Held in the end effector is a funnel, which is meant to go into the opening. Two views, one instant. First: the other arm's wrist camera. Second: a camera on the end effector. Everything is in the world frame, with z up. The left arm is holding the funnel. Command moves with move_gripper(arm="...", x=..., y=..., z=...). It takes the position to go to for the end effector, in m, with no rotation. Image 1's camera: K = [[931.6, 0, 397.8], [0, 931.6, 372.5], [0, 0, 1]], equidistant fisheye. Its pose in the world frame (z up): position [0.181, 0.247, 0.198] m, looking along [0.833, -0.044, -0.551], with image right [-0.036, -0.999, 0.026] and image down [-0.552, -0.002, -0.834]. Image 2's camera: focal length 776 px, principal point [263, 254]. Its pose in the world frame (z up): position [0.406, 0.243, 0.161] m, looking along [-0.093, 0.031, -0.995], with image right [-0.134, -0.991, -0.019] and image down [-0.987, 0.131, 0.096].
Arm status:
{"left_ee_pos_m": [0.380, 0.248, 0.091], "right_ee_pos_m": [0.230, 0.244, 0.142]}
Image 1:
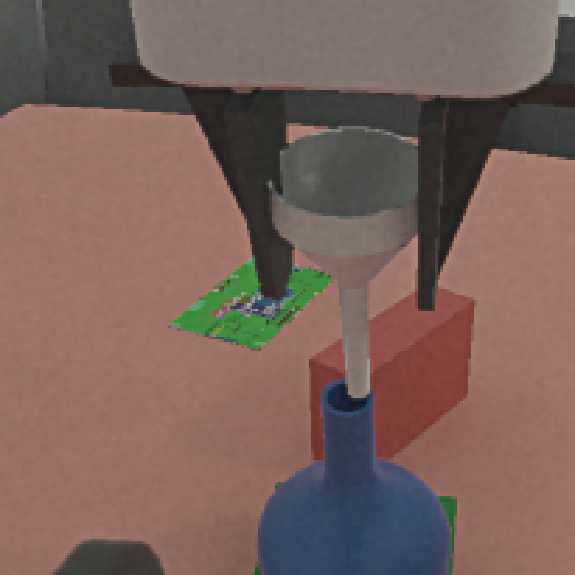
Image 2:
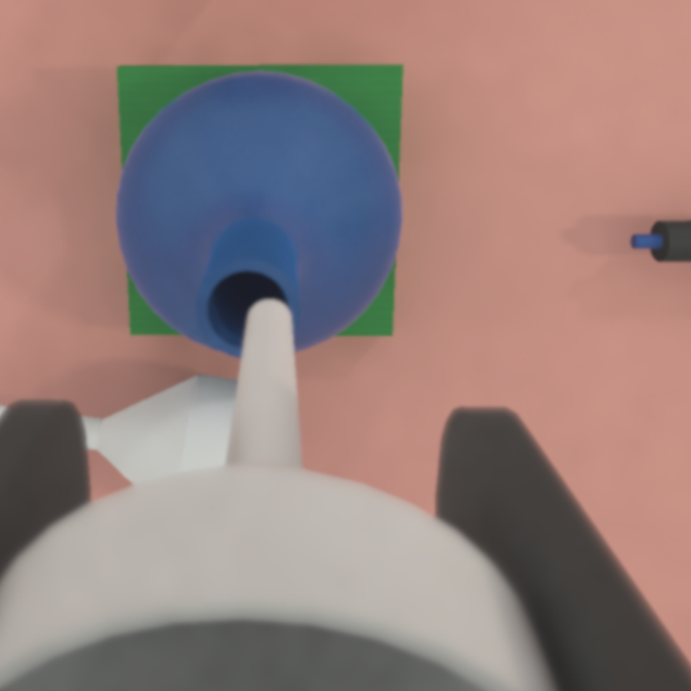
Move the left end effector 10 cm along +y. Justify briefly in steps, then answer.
Now at [0.380, 0.248, 0.091]
Move by [0.000, 0.100, 0.000]
x: 0.380 + 0.000 = 0.380
y: 0.248 + 0.100 = 0.348
z: 0.091 + 0.000 = 0.091
=> move_gripper(arm="left", x=0.380, y=0.348, z=0.091)

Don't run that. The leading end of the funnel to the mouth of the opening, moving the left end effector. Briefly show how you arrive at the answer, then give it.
Now at [0.380, 0.248, 0.091]
Move by [0.001, 0.003, -0.003]
x: 0.380 + 0.001 = 0.381
y: 0.248 + 0.003 = 0.251
z: 0.091 - 0.003 = 0.088
=> move_gripper(arm="left", x=0.381, y=0.251, z=0.088)
